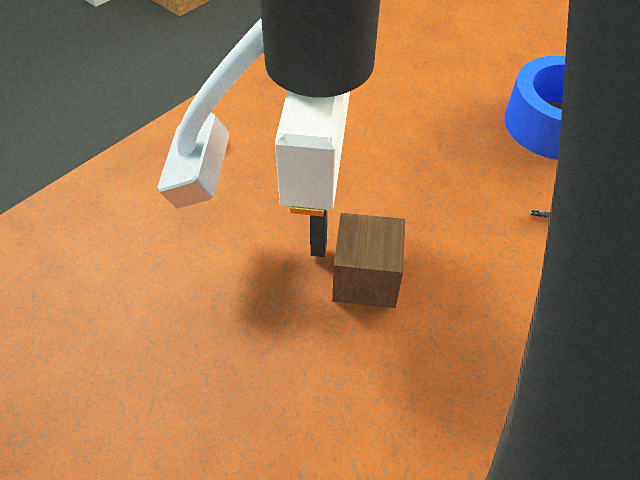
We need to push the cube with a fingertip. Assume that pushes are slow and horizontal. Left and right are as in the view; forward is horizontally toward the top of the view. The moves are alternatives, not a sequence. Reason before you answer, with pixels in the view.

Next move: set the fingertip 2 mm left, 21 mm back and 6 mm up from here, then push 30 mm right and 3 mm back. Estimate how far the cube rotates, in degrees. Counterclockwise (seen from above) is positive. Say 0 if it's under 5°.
Center of mass: [368, 260]
Path: [315, 266] to [351, 269]
Looking along the push, its line passes 1 mm right of the center of mass.
That leaves almost no lever to turn it.
Answer: 0

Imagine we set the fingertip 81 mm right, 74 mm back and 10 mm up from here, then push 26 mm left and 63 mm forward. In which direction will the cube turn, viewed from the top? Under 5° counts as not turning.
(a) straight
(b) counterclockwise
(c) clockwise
Center of mass: [368, 260]
Path: [422, 319] to [383, 253]
Looking along the push, its line passes 19 mm right of the center of mass.
Pushing on the right turns it counterclockwise.
Answer: b

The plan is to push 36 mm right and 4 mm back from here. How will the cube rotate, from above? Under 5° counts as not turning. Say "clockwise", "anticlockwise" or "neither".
Center of mass: [368, 260]
Path: [318, 250] to [359, 254]
Looking along the push, its line passes 20 mm left of the center of mass.
Pushing on the left turns it clockwise.
Answer: clockwise

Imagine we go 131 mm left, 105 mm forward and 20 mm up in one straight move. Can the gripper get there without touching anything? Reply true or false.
Path of the gripper's tip: [318, 250] to [181, 148]
Height above the table: 6 mm to 26 mm
Nothing is in the way.
Answer: true

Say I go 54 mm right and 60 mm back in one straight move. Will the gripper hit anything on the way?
Path of the gripper's tip: [318, 250] to [385, 309]
Height above the table: 6 mm to 6 mm
After 15 mm, a finger hits the cube at [338, 253].
Answer: Yes.

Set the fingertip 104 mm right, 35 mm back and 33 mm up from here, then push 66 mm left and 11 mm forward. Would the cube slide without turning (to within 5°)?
Center of mass: [368, 260]
Path: [451, 262] to [366, 250]
The line of the push goes through the center of mass.
That leaves almost no lever to turn it.
Answer: Yes

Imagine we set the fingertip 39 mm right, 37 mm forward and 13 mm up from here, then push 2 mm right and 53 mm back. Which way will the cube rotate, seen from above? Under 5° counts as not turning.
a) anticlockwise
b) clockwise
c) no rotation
Center of mass: [368, 260]
Path: [361, 208] to [367, 256]
The line of the push goes through the center of mass.
That leaves almost no lever to turn it.
Answer: c

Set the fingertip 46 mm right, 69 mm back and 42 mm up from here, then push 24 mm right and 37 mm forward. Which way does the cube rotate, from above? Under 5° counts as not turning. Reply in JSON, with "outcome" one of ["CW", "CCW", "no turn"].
Center of mass: [368, 260]
Path: [380, 292] to [408, 251]
Looking along the push, its line passes 28 mm right of the center of mass.
Pushing on the right turns it counterclockwise.
Answer: {"outcome": "CCW"}
